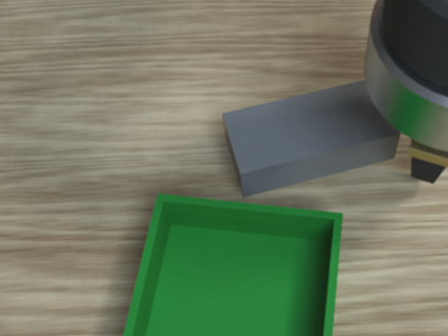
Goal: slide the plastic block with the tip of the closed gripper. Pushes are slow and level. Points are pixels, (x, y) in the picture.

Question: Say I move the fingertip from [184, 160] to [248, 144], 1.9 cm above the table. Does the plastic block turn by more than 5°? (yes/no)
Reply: no
